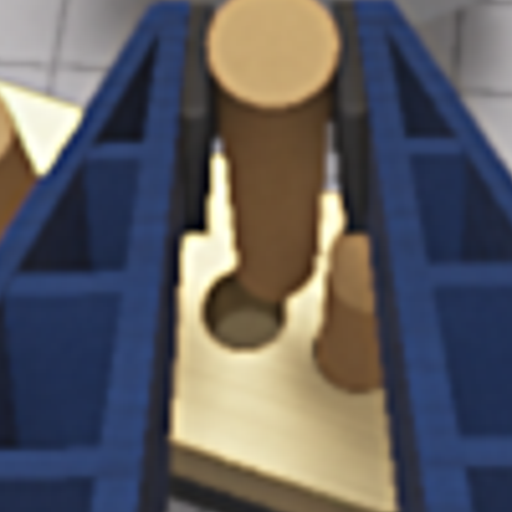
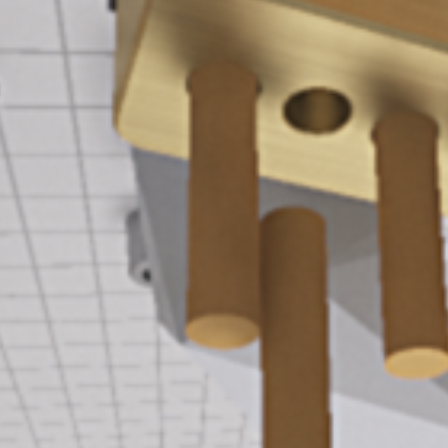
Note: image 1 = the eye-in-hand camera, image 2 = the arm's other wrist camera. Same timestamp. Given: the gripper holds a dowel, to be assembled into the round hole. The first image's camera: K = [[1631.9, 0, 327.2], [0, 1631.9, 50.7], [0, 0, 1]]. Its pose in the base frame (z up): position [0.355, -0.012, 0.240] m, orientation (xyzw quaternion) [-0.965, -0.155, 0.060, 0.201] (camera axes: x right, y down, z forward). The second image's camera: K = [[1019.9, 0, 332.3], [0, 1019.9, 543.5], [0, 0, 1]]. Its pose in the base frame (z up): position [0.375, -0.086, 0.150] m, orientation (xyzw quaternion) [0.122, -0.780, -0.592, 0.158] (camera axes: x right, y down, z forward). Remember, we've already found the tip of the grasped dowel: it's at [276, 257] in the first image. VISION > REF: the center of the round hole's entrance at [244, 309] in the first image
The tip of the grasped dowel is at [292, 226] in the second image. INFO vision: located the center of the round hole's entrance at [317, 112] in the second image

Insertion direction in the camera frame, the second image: [-0.03, -0.96, 0.28]
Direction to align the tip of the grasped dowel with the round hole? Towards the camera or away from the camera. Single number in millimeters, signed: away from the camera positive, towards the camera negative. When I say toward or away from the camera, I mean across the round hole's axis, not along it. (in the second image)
-1.1
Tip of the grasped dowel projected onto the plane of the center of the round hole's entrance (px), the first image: [277, 298]
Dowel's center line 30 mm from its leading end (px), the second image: [296, 424]
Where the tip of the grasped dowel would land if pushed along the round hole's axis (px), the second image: [290, 118]
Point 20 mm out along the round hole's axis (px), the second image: [320, 233]
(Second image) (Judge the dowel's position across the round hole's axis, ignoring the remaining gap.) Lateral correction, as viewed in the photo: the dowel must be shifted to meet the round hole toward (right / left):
Right
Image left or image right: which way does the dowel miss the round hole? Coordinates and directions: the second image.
Image left
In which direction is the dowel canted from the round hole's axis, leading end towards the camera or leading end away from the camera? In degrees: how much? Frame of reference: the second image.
0.0 degrees
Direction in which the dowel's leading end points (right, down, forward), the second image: [-0.03, -0.96, 0.28]
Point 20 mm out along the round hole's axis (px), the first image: [240, 264]
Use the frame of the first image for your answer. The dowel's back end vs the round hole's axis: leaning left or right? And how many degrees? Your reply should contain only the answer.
0.0 degrees
